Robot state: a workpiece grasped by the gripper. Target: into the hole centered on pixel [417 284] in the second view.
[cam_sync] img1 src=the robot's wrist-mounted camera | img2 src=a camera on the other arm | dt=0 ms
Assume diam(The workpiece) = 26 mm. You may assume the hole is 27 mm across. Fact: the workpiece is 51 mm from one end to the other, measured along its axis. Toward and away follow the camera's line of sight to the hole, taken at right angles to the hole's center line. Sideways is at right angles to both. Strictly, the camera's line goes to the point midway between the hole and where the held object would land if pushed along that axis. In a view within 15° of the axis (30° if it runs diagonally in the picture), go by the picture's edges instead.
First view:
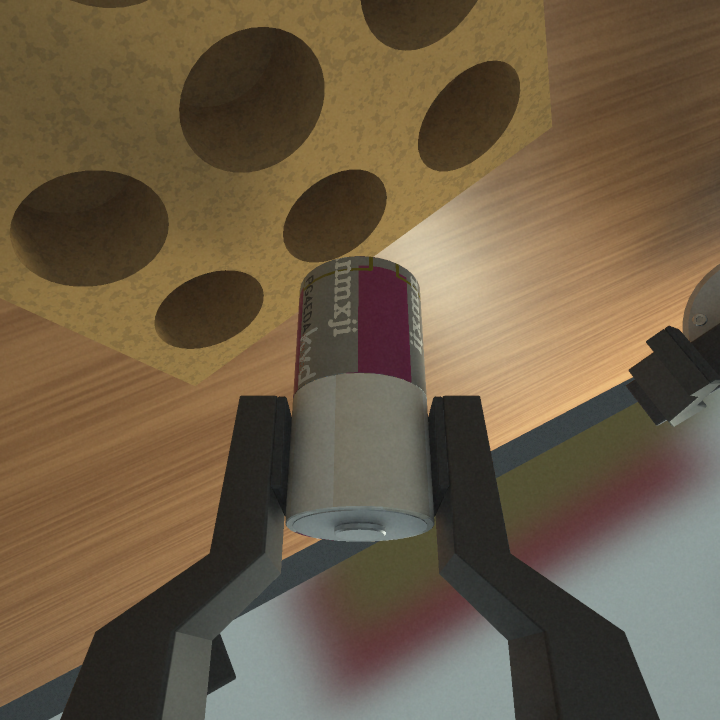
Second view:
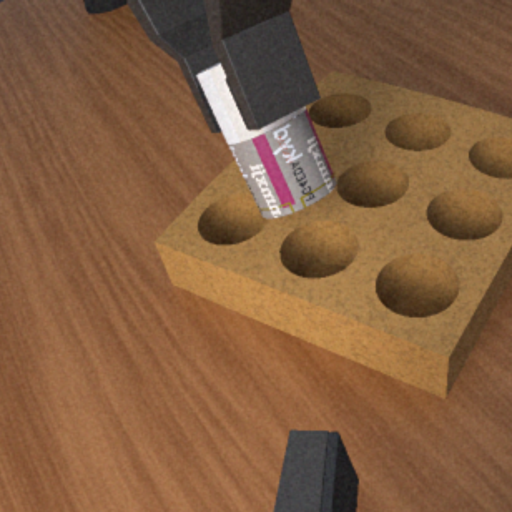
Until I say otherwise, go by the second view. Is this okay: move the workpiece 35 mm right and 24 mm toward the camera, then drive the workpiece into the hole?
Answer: No. Swing the workpiece's tail end 16° right and 23° toward the camera, pivoting on its tip. Then make that move, and push it straight in.
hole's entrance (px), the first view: (469, 120)
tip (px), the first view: (360, 293)
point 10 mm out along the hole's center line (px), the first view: (495, 146)
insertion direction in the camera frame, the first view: [-0.47, -0.76, 0.45]
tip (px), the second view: (299, 198)
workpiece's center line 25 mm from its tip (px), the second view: (268, 128)
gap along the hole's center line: 21 mm
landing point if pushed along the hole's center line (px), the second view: (307, 243)
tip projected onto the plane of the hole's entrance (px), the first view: (318, 230)
